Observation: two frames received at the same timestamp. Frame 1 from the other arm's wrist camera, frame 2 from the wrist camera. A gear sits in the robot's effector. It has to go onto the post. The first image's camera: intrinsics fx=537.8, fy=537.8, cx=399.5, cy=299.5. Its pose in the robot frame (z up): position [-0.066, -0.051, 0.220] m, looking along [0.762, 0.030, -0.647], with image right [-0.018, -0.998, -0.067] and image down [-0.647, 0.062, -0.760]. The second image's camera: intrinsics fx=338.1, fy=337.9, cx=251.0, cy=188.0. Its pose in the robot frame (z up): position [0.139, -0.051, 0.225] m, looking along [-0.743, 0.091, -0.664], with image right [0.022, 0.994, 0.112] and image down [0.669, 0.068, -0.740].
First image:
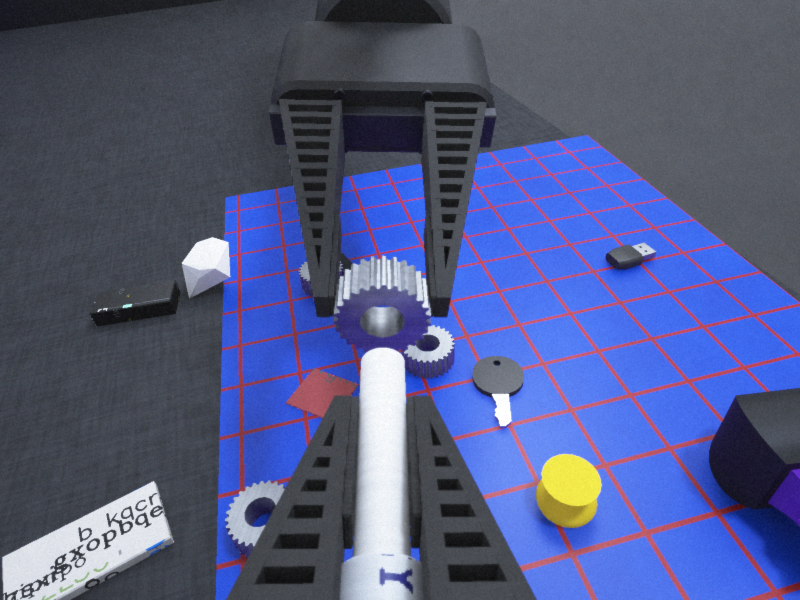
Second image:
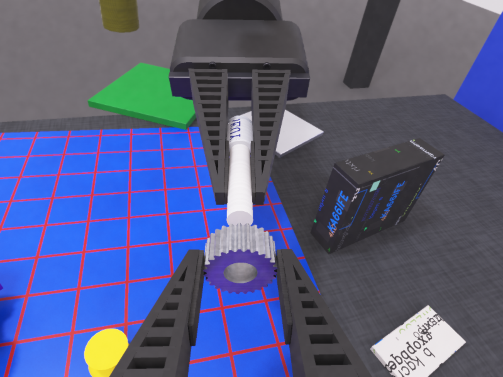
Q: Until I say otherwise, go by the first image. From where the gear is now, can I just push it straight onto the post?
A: Yes. It's lined up and straight, so push it straight on.
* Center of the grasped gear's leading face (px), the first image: (382, 321)
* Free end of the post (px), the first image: (382, 362)
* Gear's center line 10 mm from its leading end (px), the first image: (382, 299)
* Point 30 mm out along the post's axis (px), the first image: (383, 290)
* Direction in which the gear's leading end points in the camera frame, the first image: [0.03, 0.67, -0.74]
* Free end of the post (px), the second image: (239, 220)
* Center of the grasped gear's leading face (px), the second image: (240, 246)
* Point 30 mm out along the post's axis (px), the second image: (239, 275)
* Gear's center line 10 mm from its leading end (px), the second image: (240, 266)
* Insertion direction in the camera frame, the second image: [-0.03, -0.64, 0.77]
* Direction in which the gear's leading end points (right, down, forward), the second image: [-0.03, -0.64, 0.76]
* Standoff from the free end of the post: 0.016 m
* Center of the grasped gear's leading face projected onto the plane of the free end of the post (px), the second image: (240, 219)
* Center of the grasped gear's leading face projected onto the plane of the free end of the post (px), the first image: (382, 362)
